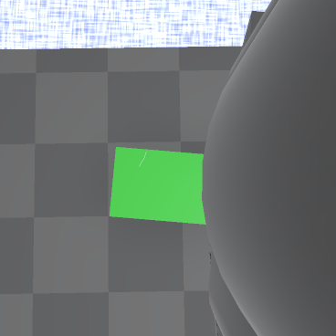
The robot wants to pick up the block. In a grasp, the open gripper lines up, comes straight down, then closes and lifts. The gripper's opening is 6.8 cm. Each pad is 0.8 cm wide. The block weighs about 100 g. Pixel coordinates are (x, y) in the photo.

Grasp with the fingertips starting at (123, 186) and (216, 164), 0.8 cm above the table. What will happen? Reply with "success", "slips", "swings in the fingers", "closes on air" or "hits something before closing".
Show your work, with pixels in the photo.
Way in: a finger hits the block at (111, 193).
Answer: hits something before closing
